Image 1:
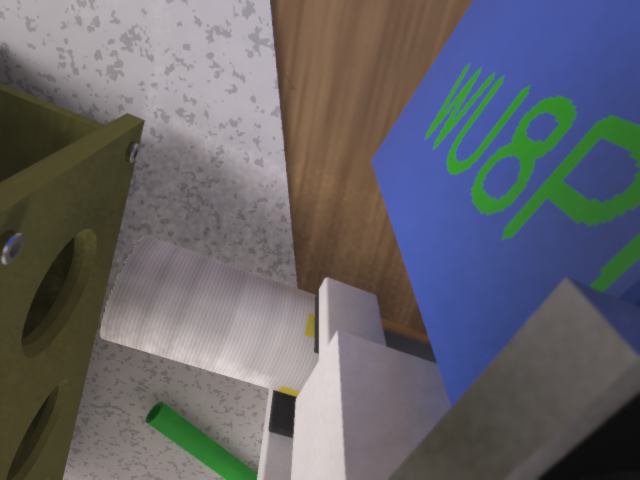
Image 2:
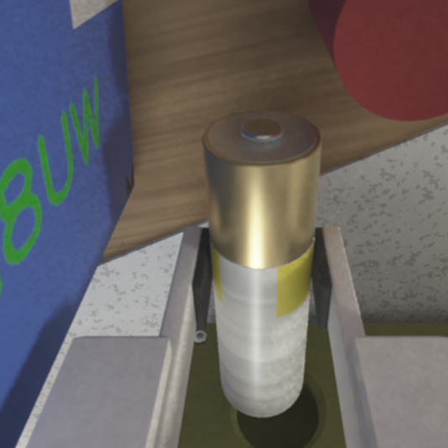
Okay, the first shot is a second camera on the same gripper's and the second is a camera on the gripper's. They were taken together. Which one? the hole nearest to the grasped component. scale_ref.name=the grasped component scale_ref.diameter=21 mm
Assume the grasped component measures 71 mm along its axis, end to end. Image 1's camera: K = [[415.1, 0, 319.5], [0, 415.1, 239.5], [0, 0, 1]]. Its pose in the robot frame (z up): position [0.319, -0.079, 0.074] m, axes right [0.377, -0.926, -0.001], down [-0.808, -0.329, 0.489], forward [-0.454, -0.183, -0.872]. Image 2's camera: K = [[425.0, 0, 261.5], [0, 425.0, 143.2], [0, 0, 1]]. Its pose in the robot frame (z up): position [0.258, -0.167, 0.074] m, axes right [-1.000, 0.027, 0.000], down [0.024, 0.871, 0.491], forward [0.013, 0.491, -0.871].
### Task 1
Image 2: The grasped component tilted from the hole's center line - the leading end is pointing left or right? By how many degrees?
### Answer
0 deg
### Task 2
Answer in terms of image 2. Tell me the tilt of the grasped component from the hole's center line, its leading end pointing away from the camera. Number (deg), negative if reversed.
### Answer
0
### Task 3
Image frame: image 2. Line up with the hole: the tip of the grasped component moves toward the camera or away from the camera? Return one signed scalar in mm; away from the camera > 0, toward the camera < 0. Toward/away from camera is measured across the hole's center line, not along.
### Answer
-2.0
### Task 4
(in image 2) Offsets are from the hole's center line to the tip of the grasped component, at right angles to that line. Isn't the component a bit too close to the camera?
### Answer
No
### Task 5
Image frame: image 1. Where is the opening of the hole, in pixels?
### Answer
[63, 291]
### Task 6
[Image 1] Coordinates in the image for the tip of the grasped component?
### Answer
[124, 285]
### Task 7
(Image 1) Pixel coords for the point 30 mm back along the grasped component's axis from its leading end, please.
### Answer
[270, 332]
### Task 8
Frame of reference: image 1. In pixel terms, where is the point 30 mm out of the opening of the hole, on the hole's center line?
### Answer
[216, 339]
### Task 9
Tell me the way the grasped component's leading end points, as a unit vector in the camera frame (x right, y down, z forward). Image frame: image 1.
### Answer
[-0.92, -0.35, -0.20]
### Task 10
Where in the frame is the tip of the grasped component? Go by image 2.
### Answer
[262, 375]
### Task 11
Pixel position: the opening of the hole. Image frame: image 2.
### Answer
[277, 405]
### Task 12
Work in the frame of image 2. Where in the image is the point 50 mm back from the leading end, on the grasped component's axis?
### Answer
[262, 222]
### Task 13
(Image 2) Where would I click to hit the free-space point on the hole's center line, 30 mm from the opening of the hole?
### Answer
[280, 330]
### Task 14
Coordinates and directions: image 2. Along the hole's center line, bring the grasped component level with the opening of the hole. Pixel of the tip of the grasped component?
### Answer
[262, 397]
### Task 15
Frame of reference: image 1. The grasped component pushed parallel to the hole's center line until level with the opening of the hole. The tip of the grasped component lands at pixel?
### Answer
[72, 268]
